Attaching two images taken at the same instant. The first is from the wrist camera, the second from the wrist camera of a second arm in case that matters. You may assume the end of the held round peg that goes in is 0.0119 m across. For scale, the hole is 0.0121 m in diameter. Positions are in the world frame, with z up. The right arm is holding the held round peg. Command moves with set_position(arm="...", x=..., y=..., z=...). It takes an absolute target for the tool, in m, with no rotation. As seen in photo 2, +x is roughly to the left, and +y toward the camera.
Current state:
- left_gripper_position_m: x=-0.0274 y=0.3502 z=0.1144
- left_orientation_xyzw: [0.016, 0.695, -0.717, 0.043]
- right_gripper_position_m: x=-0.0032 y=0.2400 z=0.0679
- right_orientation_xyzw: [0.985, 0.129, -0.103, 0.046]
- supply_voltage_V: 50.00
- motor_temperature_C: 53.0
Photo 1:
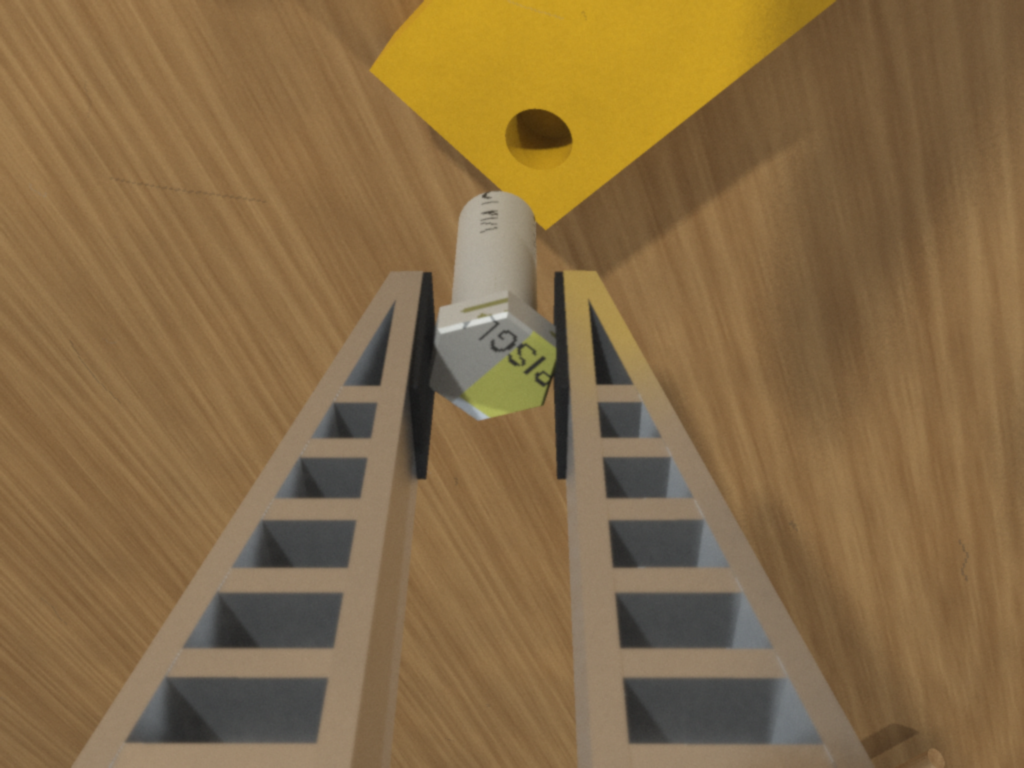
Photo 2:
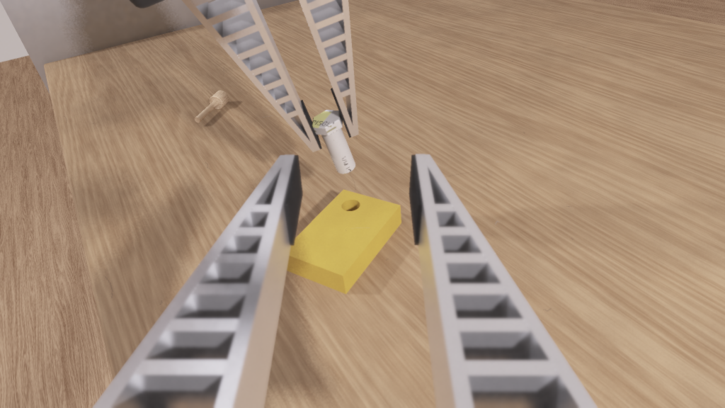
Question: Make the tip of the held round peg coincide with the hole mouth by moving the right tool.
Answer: set_position(arm="right", x=-0.0022, y=0.2372, z=0.0379)

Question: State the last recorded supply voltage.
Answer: 50.00 V

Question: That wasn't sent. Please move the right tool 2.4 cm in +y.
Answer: set_position(arm="right", x=-0.0032, y=0.2640, z=0.0679)
